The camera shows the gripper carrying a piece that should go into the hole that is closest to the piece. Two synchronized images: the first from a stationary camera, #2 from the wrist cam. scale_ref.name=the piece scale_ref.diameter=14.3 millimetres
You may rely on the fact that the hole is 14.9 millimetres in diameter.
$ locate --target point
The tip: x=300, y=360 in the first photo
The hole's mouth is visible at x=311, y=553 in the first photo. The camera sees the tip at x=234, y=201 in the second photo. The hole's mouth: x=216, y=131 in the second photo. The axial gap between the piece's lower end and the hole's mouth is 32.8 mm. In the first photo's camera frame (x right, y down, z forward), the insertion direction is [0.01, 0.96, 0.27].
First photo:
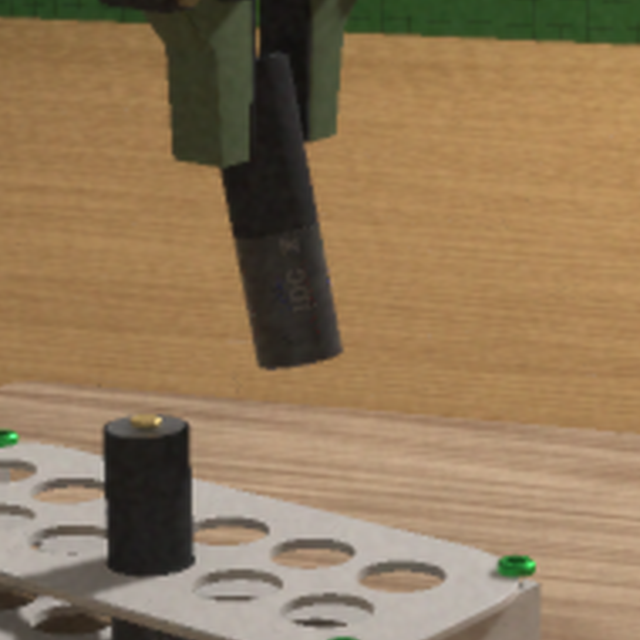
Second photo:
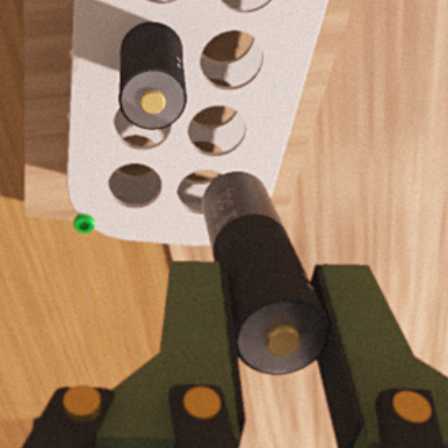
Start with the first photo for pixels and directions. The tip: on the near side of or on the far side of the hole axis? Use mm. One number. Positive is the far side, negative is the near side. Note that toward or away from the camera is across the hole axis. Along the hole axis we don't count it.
1.8
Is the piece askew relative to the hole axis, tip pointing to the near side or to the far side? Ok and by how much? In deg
near side, 7.6°
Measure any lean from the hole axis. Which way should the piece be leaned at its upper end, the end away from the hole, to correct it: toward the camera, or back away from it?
Toward the camera
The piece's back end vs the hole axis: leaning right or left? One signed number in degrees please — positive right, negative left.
-9.4
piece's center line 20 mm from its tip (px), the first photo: x=278, y=241
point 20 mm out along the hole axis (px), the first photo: x=309, y=438
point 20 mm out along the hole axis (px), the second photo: x=224, y=175
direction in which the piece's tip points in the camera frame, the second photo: [-0.01, -0.48, 0.88]
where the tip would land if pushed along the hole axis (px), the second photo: x=220, y=125
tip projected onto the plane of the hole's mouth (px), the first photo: x=305, y=549
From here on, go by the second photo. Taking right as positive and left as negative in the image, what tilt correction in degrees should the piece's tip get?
3.6°
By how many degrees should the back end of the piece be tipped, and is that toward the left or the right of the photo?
3.6°, toward the left.
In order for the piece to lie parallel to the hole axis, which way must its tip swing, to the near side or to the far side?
near side
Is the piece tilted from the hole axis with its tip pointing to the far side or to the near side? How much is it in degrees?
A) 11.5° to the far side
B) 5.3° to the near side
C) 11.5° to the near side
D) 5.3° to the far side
A
